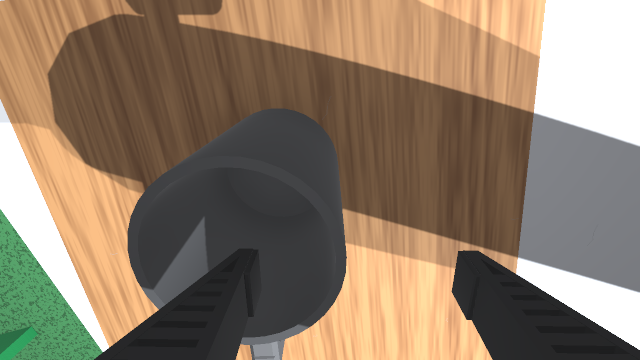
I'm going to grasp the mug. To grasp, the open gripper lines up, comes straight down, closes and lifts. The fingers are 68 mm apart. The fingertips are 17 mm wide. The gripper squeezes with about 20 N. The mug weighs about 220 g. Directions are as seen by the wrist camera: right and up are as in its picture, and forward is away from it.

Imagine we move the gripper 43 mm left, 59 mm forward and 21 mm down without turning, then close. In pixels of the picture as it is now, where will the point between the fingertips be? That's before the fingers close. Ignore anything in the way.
(262, 279)

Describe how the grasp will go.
It's held firmly, and lifts cleanly.
